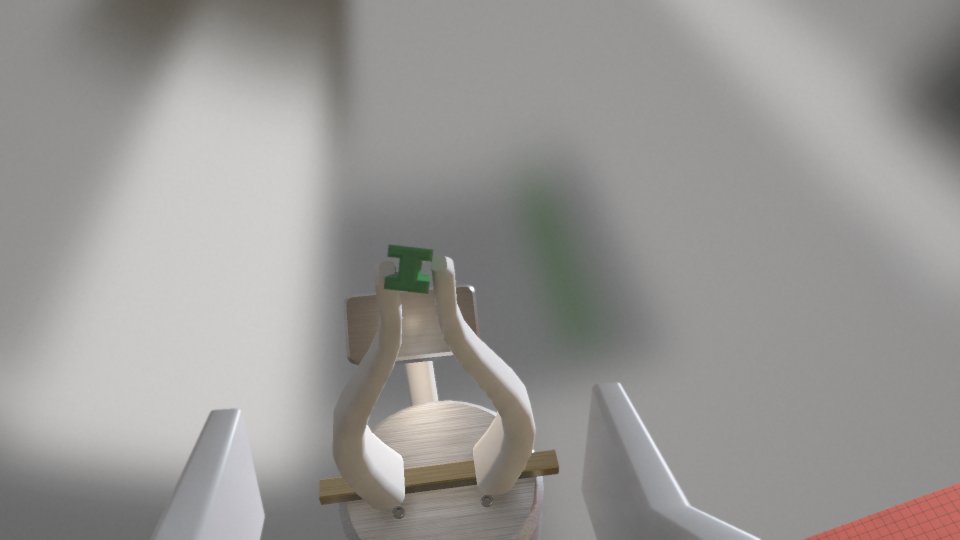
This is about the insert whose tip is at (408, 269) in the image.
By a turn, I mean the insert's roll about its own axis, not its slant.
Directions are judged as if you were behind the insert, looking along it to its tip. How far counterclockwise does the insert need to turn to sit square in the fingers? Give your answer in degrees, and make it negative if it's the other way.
-13

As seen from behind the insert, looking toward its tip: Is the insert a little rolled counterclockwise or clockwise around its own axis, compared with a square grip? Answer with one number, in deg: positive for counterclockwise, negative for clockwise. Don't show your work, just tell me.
13

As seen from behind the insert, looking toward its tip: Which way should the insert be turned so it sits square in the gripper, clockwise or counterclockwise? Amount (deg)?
clockwise, 13°
